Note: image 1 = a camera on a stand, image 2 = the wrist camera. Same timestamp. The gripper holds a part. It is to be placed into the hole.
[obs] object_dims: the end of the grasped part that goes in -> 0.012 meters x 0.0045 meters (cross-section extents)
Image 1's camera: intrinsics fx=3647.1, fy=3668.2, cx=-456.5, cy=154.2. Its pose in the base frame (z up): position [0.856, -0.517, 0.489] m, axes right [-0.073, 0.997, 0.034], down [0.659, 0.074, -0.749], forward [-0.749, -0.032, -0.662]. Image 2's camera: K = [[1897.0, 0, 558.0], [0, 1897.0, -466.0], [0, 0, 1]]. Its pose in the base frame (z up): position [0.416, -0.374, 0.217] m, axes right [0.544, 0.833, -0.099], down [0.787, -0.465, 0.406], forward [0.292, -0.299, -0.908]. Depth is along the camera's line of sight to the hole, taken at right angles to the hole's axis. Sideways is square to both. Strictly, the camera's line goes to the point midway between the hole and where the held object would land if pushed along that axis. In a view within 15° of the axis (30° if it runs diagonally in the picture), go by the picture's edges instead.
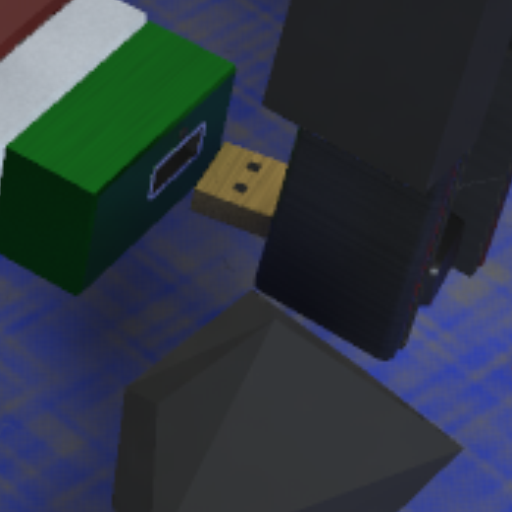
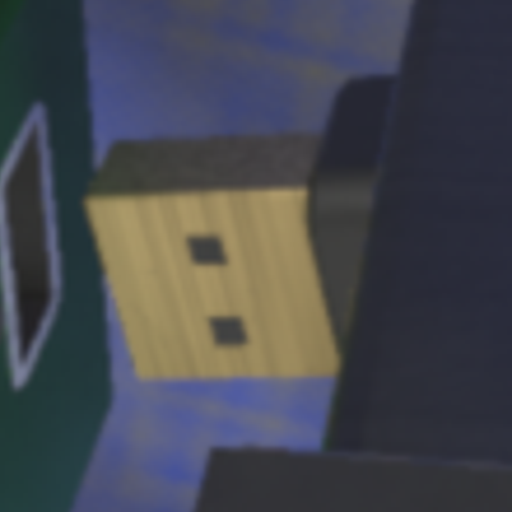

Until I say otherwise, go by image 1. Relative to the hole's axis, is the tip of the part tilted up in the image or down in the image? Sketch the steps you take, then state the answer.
Tip at [207, 175]
30 mm back along its center line: [407, 249]
If it were straight, that would be at [391, 272]
The difference has a component of 27.8 px up in the image
At about 7.22 px/mm, that's 27.8 / 7.22 = 3.9 mm
Its back end leans asin(3.9 / 30) = 7° that way, so its tip points down in the image
=> Down
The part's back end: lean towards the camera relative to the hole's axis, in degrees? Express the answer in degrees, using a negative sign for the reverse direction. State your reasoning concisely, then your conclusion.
If it were straight, the part would be seen about 72° from end-on
It's seen about 79° from end-on
Its back end leans 79 - 72 = 7° away from the camera, so its tip points towards the camera
=> -7
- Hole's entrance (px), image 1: [176, 160]
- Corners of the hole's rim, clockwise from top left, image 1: [155, 169], [202, 126], [197, 152], [150, 195]
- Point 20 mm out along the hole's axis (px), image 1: [297, 224]
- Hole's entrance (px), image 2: [28, 245]
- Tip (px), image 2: [123, 260]
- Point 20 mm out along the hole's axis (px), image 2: [412, 287]
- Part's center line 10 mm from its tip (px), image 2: [311, 254]
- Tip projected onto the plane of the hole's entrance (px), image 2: [26, 249]
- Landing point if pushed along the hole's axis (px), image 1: [177, 159]
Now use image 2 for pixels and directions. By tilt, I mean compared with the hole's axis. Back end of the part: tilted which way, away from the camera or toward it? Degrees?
Toward the camera, 8°
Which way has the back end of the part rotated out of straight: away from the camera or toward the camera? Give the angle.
Toward the camera, 8°
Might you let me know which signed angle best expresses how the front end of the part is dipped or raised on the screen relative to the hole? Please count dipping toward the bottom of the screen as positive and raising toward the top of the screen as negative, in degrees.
+7°
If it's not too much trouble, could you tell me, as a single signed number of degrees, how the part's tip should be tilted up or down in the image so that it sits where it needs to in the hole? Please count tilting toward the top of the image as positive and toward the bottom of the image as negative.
+7°
